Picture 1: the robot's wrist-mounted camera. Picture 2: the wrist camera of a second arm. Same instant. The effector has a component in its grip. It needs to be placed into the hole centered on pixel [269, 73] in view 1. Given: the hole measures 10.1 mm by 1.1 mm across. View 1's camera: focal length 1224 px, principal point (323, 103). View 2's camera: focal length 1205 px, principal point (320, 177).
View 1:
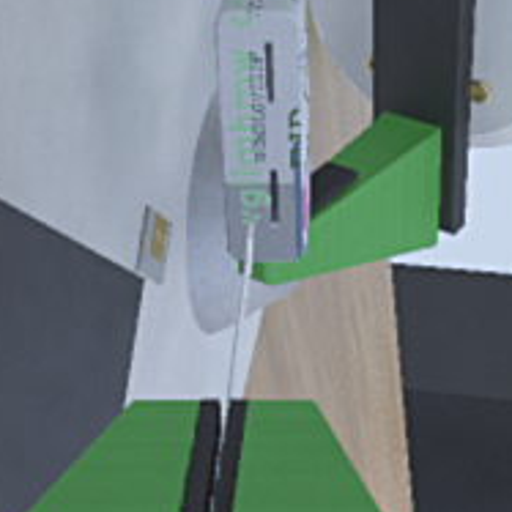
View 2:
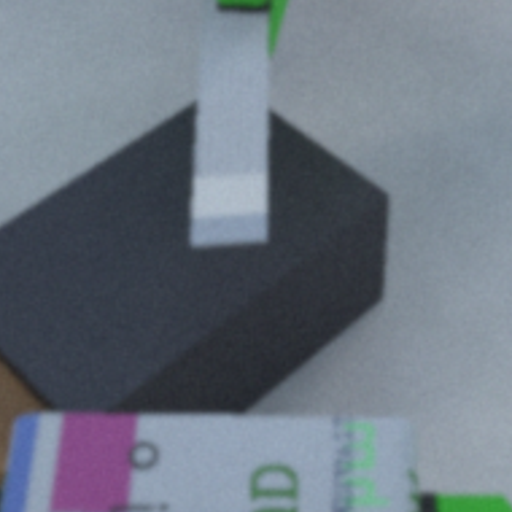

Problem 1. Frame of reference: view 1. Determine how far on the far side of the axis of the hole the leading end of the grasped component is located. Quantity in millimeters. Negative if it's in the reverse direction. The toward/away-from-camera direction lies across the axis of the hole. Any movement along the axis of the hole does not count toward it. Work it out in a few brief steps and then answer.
View 1: leading end at (251, 234), hole at (269, 73)
View 2: leading end at (228, 243), hole at (325, 432)
Let g be the gap along the axis, d the offset away from view 1's camera, and s the offset to the right in view 1
s ≈ 0.8 mm
In view 1 it looks 22.2 mm out along the axis: 0.44 g + 0.9 d = 22.2
In view 2 it looks 22.7 mm out along the axis: 0.93 g - 0.07 d + 0.36 s = 22.7
Solving: g = 25.0 mm, d = 12.4 mm
Answer: 12.4
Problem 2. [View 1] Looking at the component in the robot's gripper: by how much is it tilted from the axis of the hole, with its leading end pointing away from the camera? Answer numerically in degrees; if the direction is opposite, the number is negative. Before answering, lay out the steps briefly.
If it were straight, the component would be seen about 34° from end-on
It's seen about 36° from end-on
Its tail end leans 36 - 34 = 2° farther from the camera, so its leading end points closer to the camera
Answer: -2
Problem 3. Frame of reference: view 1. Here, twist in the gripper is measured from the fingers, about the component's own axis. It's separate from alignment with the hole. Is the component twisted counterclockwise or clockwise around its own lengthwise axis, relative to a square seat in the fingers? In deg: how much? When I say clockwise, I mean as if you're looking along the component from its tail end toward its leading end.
6 deg clockwise
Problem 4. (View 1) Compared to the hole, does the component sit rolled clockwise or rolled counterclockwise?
Clockwise
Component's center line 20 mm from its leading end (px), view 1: (239, 329)
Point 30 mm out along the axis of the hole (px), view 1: (254, 175)
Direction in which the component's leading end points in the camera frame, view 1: [0.03, -0.49, 0.87]
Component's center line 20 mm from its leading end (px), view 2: (232, 113)
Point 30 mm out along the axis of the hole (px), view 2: (329, 204)
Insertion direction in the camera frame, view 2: [-0.02, 0.83, -0.55]
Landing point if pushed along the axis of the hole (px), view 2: (215, 435)
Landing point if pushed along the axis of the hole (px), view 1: (264, 145)
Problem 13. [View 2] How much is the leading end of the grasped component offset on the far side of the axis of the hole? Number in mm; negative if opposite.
2.1
